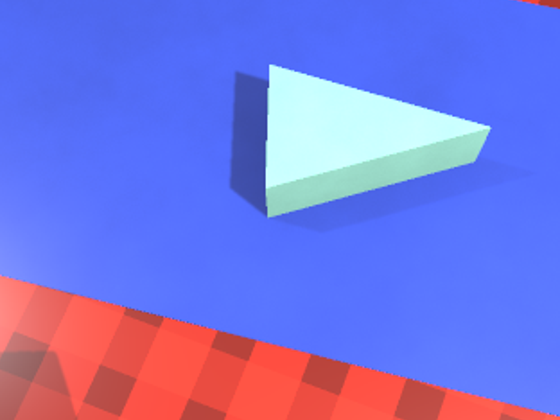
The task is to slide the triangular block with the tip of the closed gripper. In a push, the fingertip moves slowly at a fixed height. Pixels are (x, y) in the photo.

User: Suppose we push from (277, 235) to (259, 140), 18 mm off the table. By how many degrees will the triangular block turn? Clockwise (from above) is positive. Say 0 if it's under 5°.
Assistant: 40
